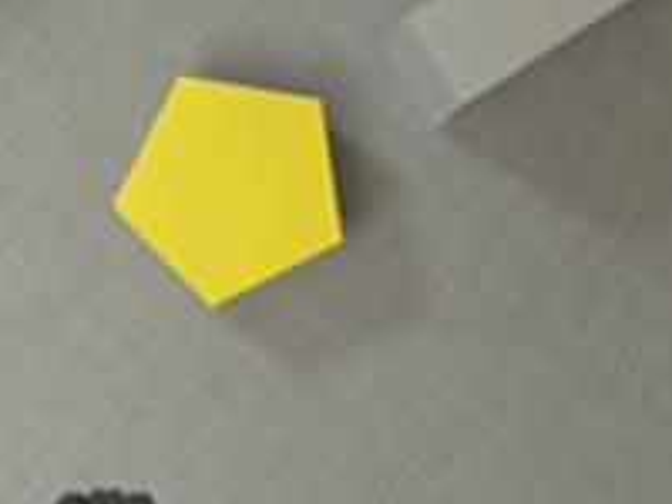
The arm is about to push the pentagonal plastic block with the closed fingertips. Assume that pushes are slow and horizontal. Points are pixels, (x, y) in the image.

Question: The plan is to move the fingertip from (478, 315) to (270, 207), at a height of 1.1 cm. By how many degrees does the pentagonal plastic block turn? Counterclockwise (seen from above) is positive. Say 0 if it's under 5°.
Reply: 0
